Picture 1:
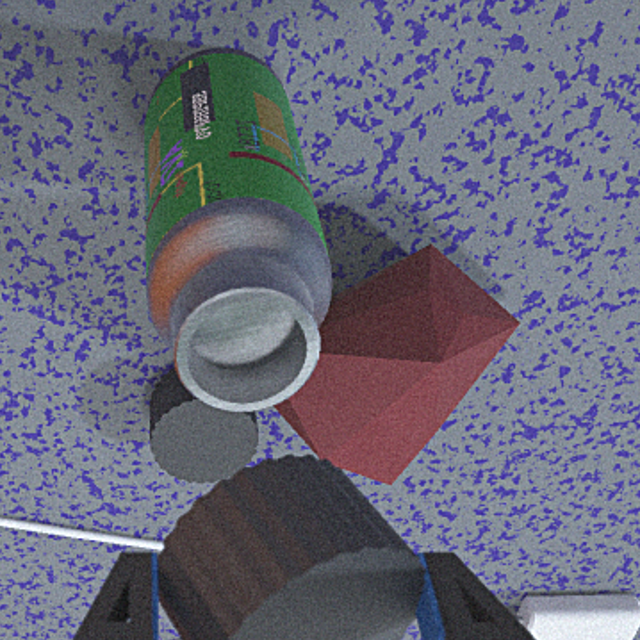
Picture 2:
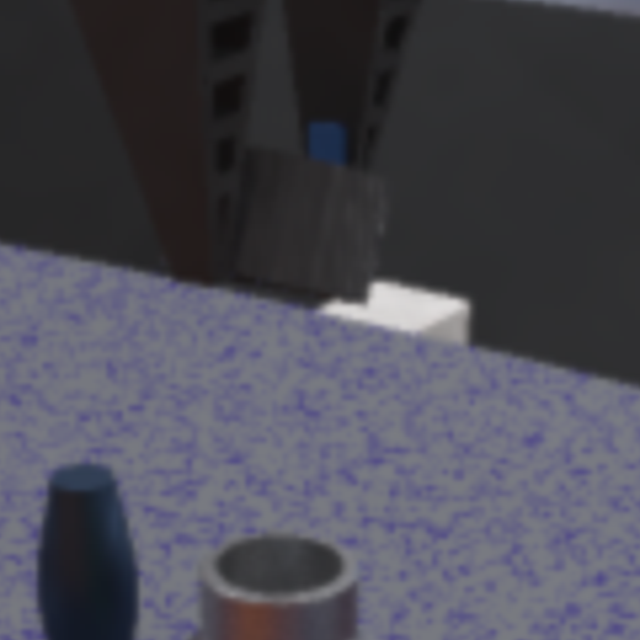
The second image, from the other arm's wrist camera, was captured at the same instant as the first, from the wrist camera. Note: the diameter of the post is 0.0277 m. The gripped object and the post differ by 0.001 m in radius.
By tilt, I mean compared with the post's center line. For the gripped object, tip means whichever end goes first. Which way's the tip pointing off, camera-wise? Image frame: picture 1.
Toward the camera.

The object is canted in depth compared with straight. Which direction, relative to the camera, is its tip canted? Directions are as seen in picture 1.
Toward the camera

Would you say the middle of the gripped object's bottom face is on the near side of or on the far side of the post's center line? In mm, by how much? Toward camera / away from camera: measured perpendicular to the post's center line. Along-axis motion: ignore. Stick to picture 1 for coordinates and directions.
near side, 2 mm

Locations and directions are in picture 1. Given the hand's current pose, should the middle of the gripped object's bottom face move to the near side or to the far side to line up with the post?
far side

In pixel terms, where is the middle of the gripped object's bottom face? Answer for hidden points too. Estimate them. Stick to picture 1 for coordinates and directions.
[254, 544]

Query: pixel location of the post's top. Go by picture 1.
[246, 354]

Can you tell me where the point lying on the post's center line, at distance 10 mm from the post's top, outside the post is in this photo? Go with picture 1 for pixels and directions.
[250, 386]

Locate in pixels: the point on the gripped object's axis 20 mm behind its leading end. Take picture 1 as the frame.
[322, 637]

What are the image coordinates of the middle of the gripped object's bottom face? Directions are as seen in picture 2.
[263, 284]

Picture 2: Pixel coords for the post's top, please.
[279, 564]

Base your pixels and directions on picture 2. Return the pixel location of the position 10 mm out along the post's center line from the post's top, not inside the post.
[279, 512]

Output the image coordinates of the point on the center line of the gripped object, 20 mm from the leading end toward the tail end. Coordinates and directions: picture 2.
[289, 164]

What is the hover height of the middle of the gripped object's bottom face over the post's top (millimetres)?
52 mm

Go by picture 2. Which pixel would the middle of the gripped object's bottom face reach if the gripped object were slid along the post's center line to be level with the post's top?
[265, 569]

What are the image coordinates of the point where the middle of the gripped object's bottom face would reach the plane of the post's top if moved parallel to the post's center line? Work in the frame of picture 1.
[232, 348]
